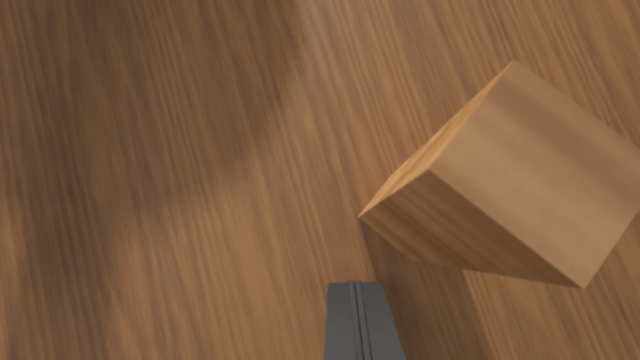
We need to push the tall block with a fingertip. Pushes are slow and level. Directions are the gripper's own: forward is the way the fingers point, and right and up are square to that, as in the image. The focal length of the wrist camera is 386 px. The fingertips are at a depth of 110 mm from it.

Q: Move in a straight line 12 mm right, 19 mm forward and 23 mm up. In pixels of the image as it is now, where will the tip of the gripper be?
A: (390, 190)

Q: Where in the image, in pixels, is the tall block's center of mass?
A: (440, 204)

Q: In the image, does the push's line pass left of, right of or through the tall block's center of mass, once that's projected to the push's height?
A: Left of it

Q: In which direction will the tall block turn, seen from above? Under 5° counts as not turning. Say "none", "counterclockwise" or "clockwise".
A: clockwise

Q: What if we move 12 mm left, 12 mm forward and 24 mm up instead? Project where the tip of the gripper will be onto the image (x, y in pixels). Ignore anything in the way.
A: (311, 200)
